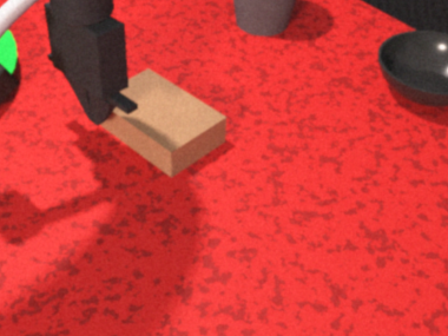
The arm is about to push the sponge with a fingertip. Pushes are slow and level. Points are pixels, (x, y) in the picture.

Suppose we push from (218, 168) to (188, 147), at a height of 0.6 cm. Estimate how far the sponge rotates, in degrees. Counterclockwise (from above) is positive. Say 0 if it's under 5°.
0
